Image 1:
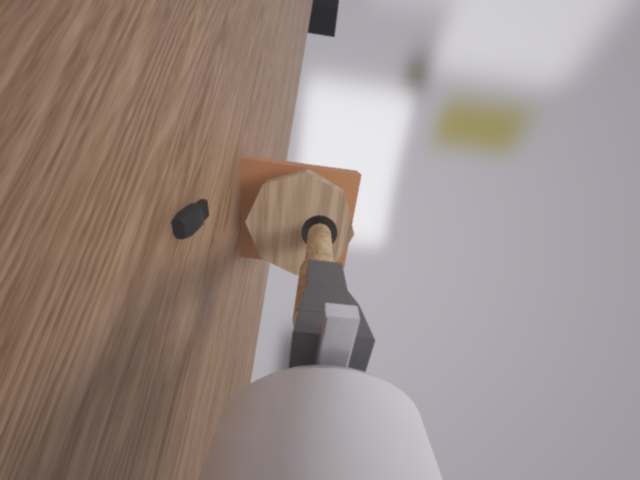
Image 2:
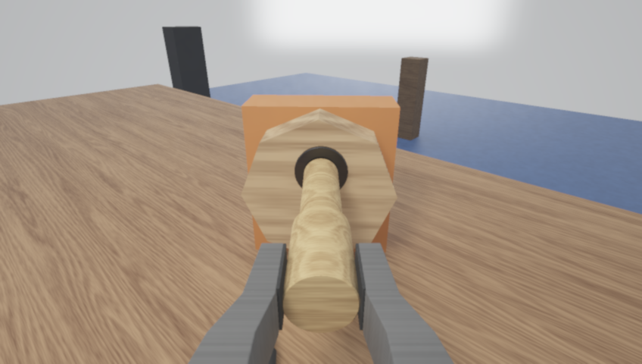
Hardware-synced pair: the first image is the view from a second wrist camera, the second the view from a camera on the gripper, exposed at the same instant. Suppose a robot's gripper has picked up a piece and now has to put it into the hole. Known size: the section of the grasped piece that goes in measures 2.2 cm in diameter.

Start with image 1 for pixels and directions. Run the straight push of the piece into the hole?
No. Swing the piece's tail end 2° toward the camera, pivoting on its leading end. Then push it straight in.
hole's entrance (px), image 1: [319, 233]
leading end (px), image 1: [319, 234]
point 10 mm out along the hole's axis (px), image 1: [319, 237]
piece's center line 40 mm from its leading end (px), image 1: [319, 254]
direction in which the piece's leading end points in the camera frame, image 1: [0.00, -0.43, 0.90]
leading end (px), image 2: [320, 174]
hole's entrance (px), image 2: [321, 172]
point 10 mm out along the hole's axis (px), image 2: [320, 179]
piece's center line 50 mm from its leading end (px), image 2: [320, 213]
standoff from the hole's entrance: 2.4 mm
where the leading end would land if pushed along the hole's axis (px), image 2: [321, 172]
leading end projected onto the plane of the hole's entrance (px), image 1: [319, 233]
